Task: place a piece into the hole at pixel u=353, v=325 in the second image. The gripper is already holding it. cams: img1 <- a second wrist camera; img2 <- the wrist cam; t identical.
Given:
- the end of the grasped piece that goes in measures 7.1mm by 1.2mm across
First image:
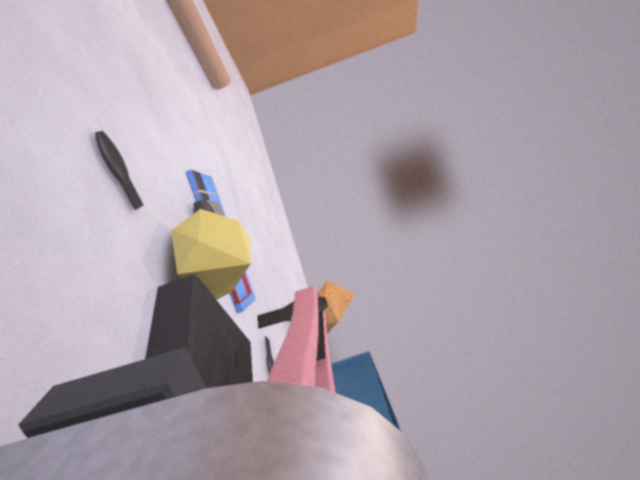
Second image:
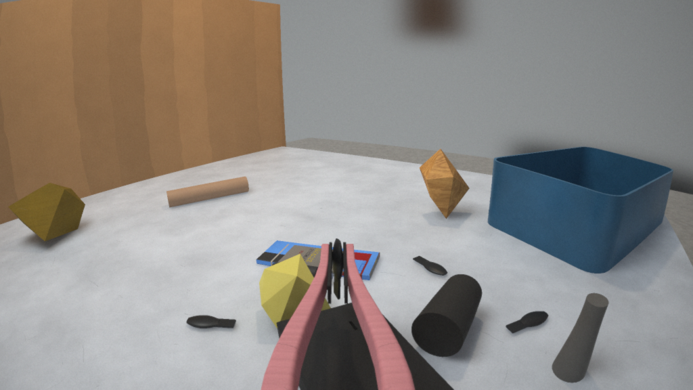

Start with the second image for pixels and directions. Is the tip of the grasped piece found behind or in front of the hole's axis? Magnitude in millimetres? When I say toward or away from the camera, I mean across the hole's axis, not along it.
10.2 mm behind

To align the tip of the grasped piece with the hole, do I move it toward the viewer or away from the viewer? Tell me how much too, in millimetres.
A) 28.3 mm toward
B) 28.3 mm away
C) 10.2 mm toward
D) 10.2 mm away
C

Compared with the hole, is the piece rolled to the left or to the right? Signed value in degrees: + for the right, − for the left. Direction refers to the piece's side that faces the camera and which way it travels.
-4

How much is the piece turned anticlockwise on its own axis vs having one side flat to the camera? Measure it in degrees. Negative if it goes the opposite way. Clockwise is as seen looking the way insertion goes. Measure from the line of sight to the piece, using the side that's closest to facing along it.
+19

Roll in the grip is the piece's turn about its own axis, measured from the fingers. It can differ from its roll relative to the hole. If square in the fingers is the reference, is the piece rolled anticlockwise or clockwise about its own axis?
Anticlockwise
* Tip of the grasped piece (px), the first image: (257, 322)
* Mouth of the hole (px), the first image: (236, 359)
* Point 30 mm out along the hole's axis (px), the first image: (303, 336)
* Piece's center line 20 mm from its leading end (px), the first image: (301, 309)
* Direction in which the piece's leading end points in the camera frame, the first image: [-0.96, 0.28, 0.02]
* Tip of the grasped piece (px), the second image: (336, 296)
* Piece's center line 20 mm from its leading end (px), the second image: (337, 262)
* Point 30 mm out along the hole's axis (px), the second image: (352, 275)
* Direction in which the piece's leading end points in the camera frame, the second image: [-0.03, 0.96, 0.29]
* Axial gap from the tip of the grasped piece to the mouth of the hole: 11.7 mm
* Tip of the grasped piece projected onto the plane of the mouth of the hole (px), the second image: (337, 313)
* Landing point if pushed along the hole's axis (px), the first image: (232, 330)
